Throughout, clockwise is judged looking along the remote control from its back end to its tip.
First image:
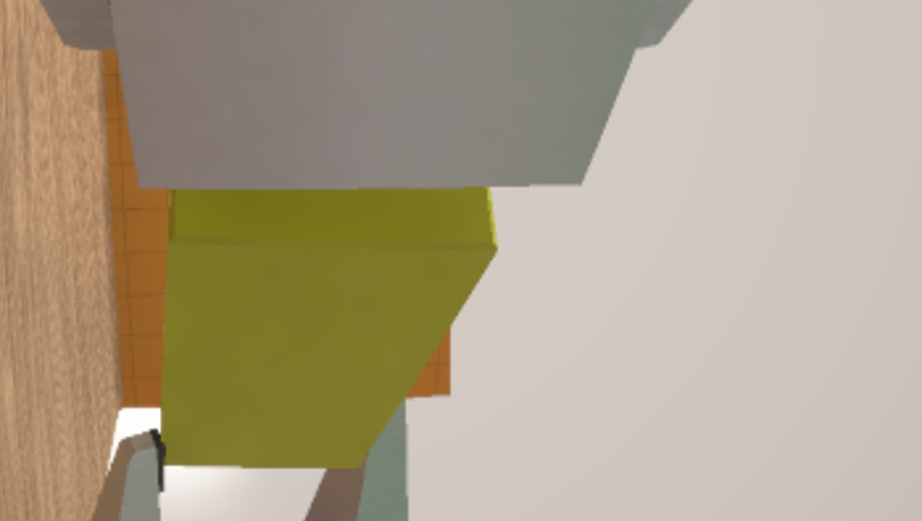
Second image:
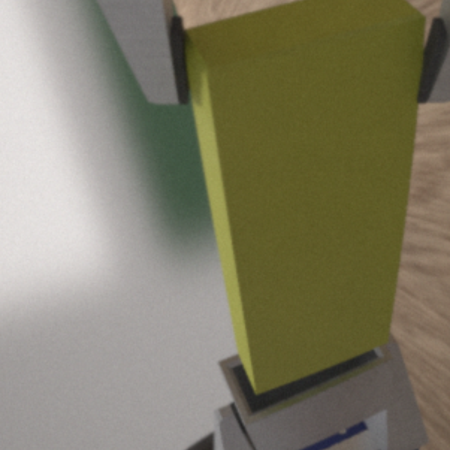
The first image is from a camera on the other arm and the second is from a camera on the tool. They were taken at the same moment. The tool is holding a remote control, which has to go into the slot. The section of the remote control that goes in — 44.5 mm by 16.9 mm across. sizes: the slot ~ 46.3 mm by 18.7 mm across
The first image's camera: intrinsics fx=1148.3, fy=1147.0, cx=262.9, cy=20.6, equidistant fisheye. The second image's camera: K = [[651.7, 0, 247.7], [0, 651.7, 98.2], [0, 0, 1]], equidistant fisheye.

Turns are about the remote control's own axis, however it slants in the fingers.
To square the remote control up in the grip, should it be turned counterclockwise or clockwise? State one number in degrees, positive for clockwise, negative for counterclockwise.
20.0
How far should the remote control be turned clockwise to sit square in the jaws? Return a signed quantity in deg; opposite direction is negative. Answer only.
20.0
